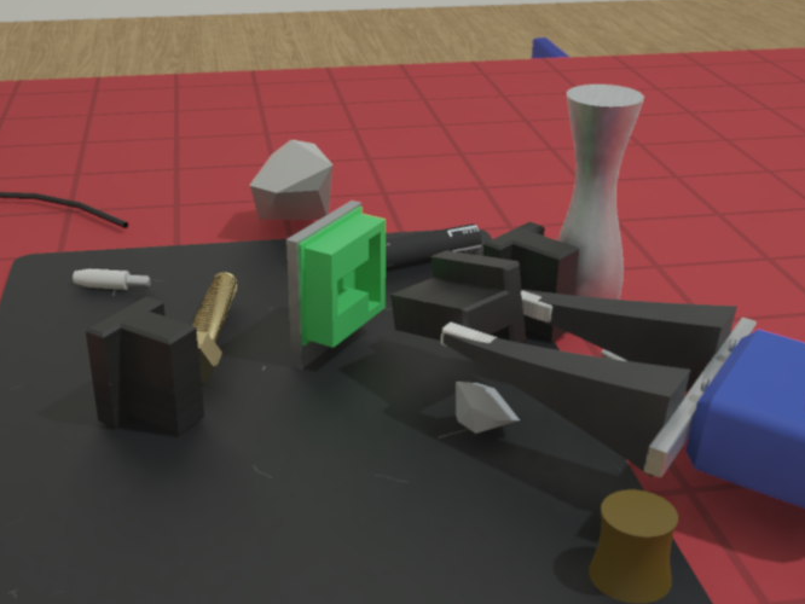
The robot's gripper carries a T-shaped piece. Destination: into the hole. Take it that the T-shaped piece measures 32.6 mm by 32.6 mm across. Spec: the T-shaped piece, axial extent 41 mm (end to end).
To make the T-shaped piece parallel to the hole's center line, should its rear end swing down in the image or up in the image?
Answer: Down

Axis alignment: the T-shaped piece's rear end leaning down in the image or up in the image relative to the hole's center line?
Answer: Up

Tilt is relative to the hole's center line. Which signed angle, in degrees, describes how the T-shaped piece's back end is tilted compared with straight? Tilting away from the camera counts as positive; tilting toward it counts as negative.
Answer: -20°

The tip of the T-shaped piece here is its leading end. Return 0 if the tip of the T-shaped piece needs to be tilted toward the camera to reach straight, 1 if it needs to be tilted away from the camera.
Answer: 0

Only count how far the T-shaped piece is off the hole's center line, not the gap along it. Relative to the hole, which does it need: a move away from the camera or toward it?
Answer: toward

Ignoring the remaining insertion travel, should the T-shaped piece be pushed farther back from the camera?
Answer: No.

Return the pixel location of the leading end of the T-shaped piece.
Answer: [420, 299]

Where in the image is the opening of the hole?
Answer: [359, 282]

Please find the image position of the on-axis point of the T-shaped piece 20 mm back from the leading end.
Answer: [455, 307]

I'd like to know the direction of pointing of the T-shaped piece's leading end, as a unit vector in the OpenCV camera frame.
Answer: [-0.66, -0.16, 0.74]

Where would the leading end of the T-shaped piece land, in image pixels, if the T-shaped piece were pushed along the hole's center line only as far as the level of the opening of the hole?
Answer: [365, 284]

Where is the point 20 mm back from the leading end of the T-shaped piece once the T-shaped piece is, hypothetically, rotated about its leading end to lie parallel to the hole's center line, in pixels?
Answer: [464, 311]
